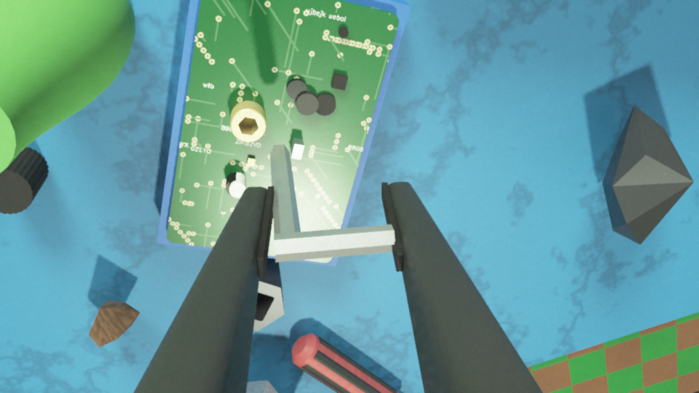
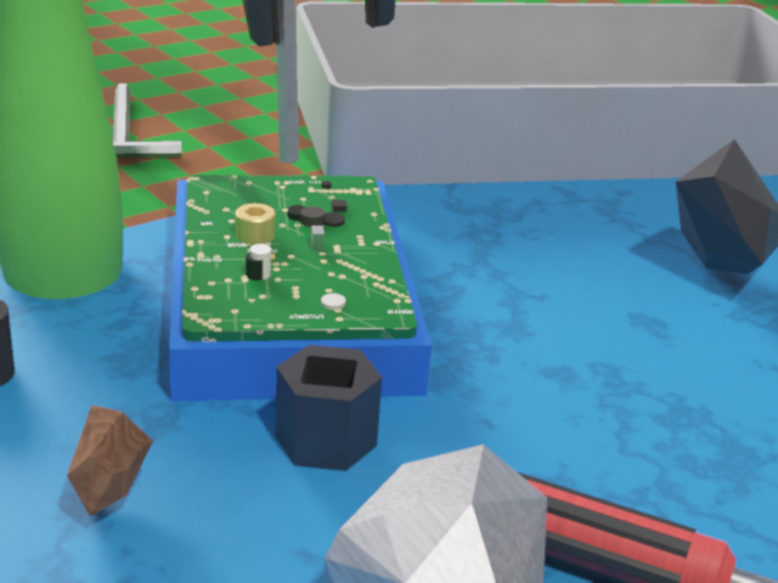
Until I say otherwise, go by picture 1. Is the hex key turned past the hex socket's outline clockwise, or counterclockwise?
counterclockwise

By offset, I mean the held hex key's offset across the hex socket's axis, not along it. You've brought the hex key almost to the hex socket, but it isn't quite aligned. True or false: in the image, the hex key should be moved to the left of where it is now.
True

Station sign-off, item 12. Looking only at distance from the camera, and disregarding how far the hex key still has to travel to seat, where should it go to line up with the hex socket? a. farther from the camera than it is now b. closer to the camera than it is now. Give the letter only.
b

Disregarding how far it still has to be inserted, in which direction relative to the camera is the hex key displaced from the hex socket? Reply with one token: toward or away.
away

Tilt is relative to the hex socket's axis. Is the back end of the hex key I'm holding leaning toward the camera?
Yes.
